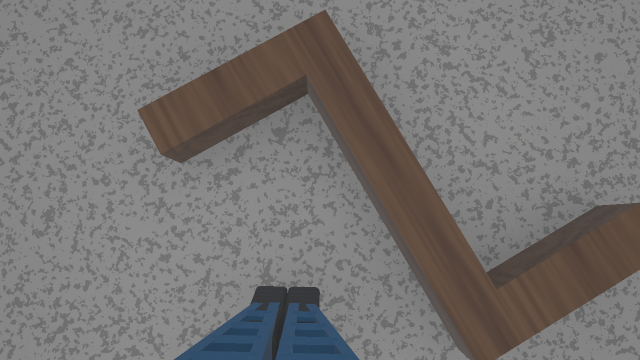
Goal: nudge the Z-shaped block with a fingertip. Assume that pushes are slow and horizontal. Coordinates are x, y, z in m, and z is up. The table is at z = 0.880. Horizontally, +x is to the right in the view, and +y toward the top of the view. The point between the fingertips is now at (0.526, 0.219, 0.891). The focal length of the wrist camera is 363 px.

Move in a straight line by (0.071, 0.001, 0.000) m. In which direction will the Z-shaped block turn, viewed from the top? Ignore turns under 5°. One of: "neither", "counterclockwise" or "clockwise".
counterclockwise

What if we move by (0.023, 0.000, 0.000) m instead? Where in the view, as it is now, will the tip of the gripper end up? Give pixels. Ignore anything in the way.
(367, 311)
